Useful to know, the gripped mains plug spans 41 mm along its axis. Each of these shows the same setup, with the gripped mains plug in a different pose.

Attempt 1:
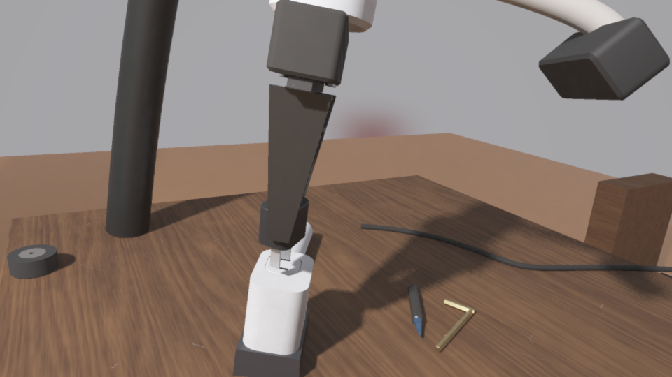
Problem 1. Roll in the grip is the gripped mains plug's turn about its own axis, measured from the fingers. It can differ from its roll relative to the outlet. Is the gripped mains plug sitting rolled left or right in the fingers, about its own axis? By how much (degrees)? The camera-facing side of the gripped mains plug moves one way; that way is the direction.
Left, 21°
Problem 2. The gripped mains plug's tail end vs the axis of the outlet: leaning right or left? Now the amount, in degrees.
Left, 2°

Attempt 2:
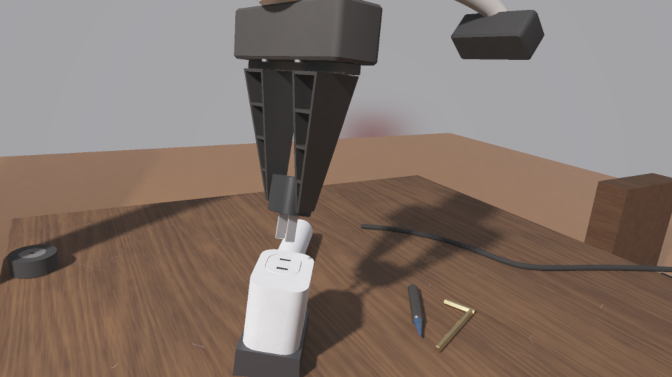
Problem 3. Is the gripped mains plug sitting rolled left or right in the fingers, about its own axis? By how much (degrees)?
Left, 7°
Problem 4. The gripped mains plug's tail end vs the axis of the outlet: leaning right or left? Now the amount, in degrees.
Right, 1°

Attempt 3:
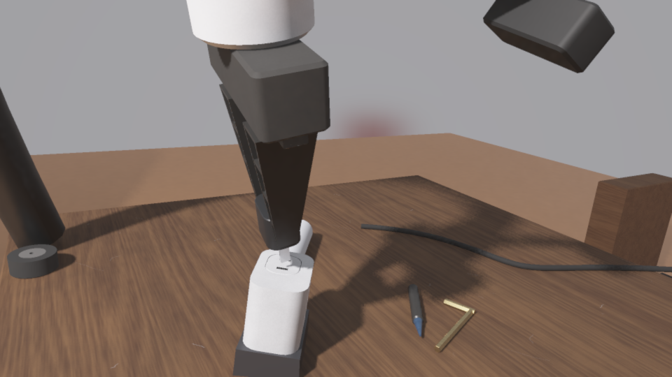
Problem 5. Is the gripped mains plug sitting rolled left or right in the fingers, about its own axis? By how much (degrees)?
0°
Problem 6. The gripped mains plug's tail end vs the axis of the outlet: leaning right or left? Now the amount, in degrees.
Left, 11°

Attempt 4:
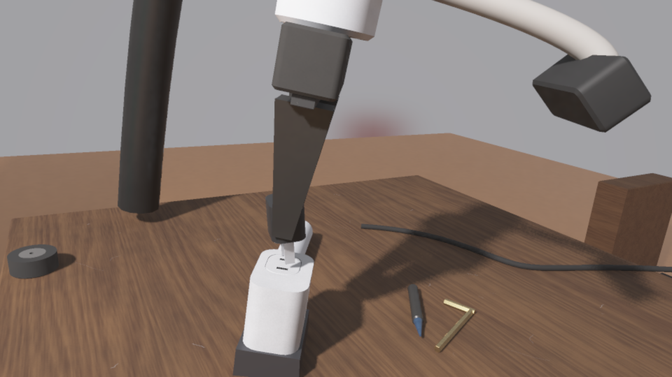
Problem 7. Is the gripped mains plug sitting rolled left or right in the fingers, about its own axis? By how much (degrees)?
Right, 19°
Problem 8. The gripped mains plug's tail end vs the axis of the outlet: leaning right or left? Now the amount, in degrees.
Left, 11°
